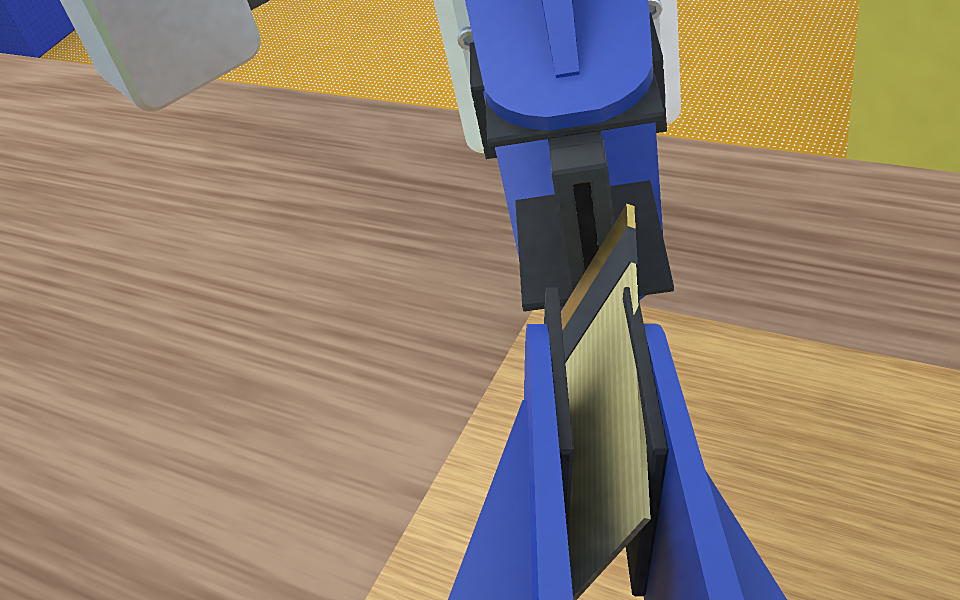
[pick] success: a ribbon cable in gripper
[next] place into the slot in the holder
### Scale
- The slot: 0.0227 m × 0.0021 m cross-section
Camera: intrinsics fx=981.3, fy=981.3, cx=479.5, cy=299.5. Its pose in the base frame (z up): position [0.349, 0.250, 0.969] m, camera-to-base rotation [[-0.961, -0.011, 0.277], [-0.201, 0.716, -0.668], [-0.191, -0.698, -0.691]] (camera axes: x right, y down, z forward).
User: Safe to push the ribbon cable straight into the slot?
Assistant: Not yet. Tilt the ribbon cable's back end 5 deg to the right and 4 deg toward the viewer, pivoting on its tip. Roll it 30 deg anticlockwise, as seen from its back end. Then push it straight in.

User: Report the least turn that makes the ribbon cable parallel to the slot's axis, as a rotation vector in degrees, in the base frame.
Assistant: [4, 0, 5]

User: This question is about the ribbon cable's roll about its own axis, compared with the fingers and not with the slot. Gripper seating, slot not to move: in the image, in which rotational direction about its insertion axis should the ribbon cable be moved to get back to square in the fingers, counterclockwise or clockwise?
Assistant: Counterclockwise

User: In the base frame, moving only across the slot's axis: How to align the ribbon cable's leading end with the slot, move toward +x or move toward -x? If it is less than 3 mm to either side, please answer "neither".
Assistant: neither

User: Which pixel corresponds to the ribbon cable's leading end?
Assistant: [592, 266]

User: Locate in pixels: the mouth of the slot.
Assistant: [591, 258]

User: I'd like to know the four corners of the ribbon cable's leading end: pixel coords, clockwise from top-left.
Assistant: [626, 203], [634, 206], [562, 322], [555, 320]

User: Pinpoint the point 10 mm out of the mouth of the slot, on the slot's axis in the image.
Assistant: [599, 311]

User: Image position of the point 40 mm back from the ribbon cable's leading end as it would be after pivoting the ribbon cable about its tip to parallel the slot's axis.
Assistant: [630, 533]

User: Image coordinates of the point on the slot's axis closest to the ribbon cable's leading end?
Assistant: [592, 265]

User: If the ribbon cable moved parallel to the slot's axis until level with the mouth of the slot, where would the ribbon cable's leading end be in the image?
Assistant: [591, 260]

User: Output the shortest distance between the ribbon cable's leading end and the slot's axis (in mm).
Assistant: 0.2 mm
